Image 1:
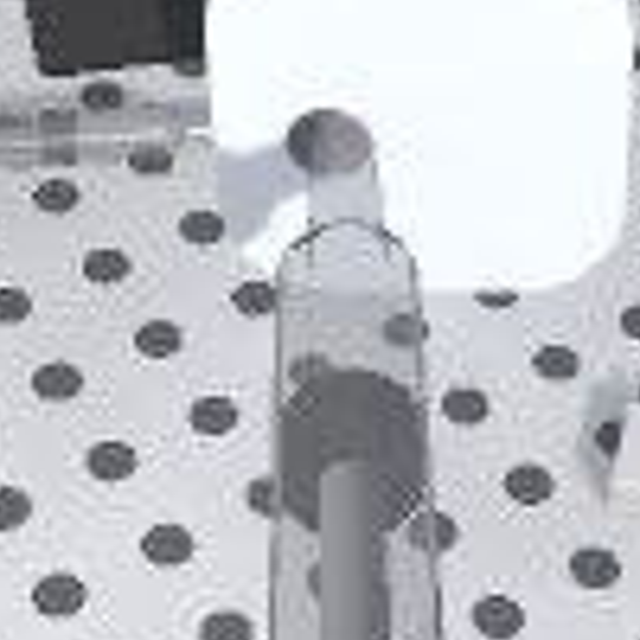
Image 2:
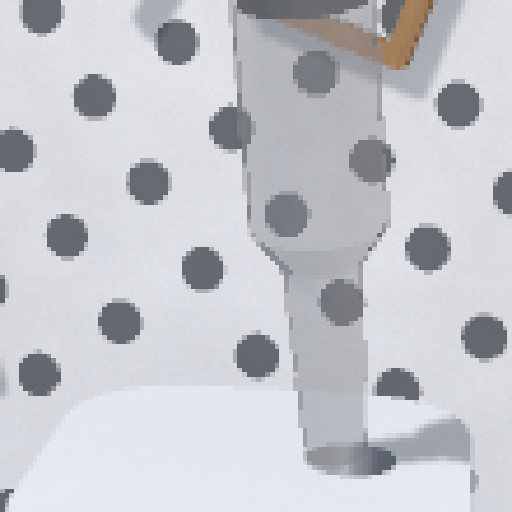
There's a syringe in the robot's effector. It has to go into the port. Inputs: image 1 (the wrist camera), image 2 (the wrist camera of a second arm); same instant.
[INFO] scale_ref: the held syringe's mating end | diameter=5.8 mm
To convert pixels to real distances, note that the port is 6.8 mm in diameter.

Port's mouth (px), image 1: (329, 143)
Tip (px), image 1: (344, 148)
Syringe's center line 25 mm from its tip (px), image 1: (348, 341)
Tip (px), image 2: (335, 452)
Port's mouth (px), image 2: (351, 459)
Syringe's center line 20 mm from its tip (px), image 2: (317, 196)
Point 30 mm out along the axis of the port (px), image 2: (363, 56)
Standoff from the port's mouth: 1 mm
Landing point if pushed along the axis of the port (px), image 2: (335, 459)
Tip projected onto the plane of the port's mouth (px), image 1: (344, 143)
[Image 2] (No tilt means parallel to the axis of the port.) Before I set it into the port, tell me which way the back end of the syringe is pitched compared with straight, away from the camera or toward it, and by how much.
Toward the camera by 8°
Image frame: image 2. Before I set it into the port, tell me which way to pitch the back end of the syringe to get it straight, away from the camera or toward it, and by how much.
Away from the camera by 8°
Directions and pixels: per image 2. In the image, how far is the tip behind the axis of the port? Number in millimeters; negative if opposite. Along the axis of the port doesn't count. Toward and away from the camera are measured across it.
0
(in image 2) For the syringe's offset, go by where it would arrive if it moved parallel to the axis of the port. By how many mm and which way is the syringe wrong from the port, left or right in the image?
1 mm left
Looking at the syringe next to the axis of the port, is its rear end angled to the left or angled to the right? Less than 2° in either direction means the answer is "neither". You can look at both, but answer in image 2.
Left
